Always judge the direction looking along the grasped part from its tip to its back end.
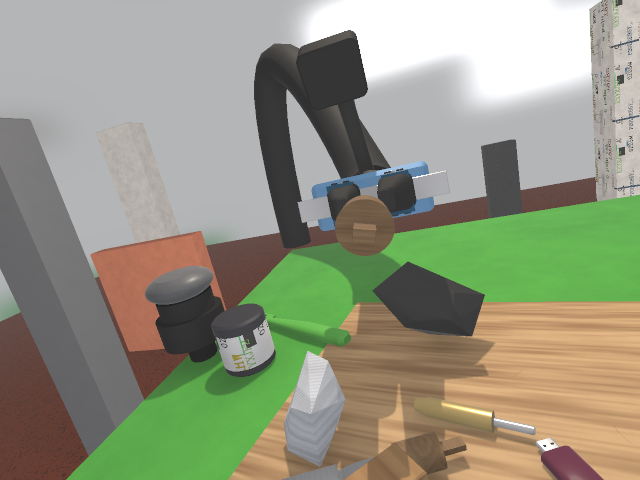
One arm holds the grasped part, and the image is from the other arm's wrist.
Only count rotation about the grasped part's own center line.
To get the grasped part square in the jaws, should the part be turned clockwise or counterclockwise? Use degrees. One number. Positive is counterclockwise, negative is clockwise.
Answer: 15.5
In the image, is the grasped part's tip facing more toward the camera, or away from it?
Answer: Toward
